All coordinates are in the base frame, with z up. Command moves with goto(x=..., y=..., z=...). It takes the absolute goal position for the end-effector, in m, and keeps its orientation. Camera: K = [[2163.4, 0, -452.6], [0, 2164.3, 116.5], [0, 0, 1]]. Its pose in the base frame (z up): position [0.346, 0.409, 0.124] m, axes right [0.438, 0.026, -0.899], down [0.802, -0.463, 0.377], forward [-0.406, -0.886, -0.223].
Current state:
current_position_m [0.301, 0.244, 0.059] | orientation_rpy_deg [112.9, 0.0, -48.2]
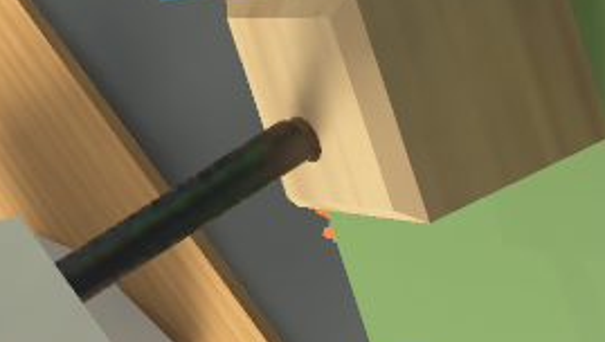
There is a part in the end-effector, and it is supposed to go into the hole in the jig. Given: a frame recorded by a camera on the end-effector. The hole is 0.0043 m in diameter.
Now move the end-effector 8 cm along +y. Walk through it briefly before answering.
Now at [0.301, 0.244, 0.059]
Move by [0.000, 0.080, 0.000]
x: 0.301 + 0.000 = 0.301
y: 0.244 + 0.080 = 0.324
z: 0.059 + 0.000 = 0.059
So: goto(x=0.301, y=0.324, z=0.059)
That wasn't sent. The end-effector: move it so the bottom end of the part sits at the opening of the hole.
goto(x=0.301, y=0.243, z=0.058)
